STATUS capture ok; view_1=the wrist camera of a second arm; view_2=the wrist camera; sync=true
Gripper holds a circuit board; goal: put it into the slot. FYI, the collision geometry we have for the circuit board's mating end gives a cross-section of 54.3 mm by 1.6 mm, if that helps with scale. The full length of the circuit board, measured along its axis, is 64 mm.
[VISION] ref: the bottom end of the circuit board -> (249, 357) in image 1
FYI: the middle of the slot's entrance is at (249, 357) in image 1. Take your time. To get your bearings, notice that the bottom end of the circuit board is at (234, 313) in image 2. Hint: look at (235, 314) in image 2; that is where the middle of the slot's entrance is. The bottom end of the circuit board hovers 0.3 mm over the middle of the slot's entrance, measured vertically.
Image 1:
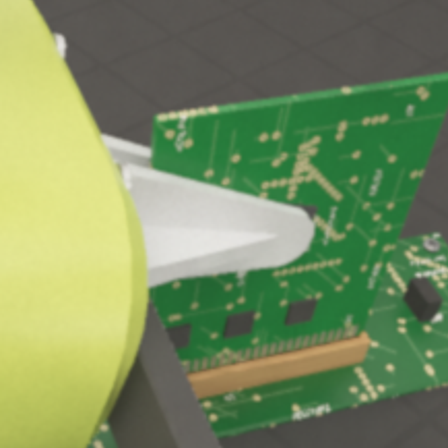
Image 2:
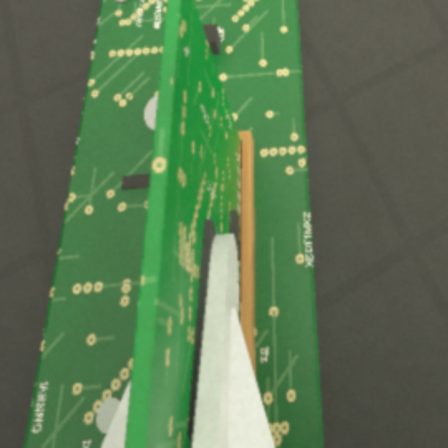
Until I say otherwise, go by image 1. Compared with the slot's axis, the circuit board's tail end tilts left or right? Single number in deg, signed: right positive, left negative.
-0.2

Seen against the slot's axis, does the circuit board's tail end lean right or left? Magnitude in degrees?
0.2° left
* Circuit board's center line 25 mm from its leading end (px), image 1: (270, 272)
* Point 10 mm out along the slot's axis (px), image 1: (257, 326)
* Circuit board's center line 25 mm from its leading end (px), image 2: (214, 294)
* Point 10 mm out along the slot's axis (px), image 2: (227, 307)
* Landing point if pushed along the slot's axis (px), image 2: (235, 313)
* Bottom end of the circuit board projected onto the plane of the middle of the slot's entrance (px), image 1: (249, 357)
